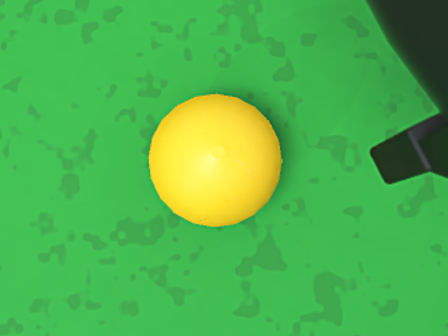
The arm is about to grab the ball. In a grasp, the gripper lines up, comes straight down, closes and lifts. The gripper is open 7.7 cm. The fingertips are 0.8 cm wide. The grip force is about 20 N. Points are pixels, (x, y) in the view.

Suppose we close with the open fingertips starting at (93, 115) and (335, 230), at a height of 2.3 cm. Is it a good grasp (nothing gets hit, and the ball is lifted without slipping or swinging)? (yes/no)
yes
